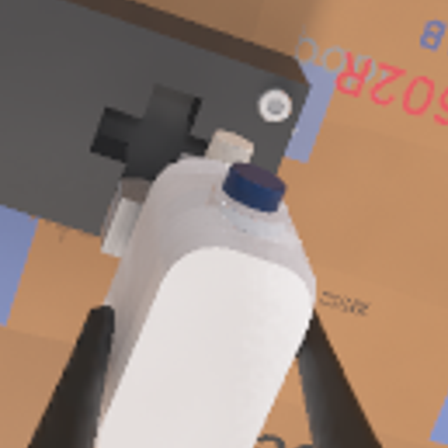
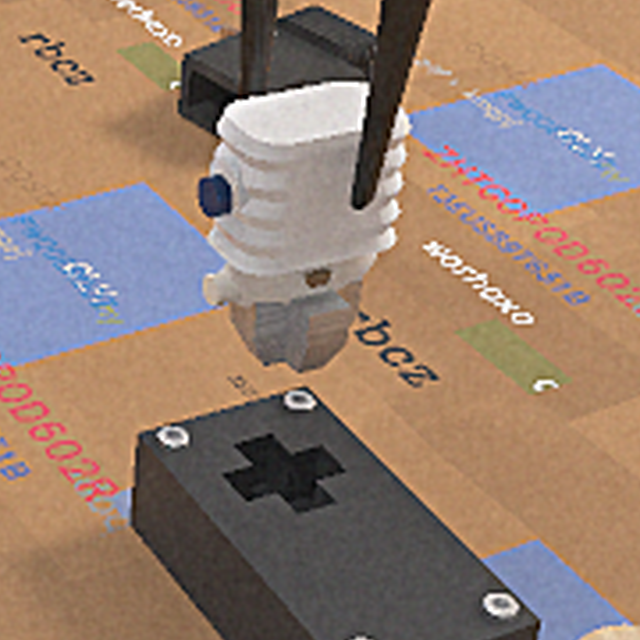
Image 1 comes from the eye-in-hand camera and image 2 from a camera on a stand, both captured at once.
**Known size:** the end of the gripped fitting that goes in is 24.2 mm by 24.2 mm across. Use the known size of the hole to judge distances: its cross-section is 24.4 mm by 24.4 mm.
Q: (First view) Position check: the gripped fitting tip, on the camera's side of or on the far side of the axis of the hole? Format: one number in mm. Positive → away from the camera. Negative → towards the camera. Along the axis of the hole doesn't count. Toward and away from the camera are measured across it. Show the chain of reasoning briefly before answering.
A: The first view: tip at (178, 208), hole at (157, 149)
The second view: tip at (289, 351), hole at (284, 473)
Let g be the gap along the axis, d the offset away from the first view's camera, and s the offset to the right in the first view
s ≈ 3.4 mm
In the first view it looks 10.0 mm out along the axis: 0.3 g + 0.95 d - 0.03 s = 10.0
In the second view it looks 24.2 mm out along the axis: 0.78 g + 0.53 d + 0.32 s = 24.2
Solving: g = 28.5 mm, d = 1.6 mm
So: 1.6
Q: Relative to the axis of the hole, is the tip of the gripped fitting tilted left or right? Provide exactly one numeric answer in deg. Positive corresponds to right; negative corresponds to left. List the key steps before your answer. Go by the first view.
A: Tip at (178, 208)
50 mm back along its center line: (202, 358)
If it were straight, that would be at (186, 349)
The difference has a component of 16.3 px right
At about 7.97 px/mm, that's 16.3 / 7.97 = 2.0 mm
Its back end leans asin(2.0 / 50) = 2° that way, so its tip points left
So: -2
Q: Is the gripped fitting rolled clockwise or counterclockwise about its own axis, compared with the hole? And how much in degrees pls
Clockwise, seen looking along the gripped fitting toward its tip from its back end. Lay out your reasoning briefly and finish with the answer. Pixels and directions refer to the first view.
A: Across its tip, its midline runs from (136, 194) to (220, 222)
Matched to the hole, that would run from (135, 195) to (221, 221)
So it's rolled about 2° clockwise
So: Clockwise, 2°
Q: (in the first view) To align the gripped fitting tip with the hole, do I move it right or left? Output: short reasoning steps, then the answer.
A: Tip at (178, 208), hole at (157, 149)
Gap along the axis ≈ 28.4 mm
Pushed straight in, it lands at (175, 156)
Its miss has a component of 17.9 px right
Scale that way ≈ 5.22 px/mm
Offset = 17.9 / 5.22 = 3.4 mm
So: Left
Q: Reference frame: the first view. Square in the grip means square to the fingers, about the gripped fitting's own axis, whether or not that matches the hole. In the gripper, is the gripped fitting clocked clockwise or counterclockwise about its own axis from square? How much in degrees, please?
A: Clockwise, 22°
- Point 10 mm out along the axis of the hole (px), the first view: (157, 165)
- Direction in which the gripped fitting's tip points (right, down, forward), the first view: [-0.11, -0.29, 0.95]
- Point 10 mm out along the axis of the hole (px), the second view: (289, 434)
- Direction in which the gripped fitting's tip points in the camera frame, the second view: [0.00, 0.88, 0.47]
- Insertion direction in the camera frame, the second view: [-0.01, 0.86, 0.51]
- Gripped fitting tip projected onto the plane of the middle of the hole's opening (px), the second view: (275, 461)
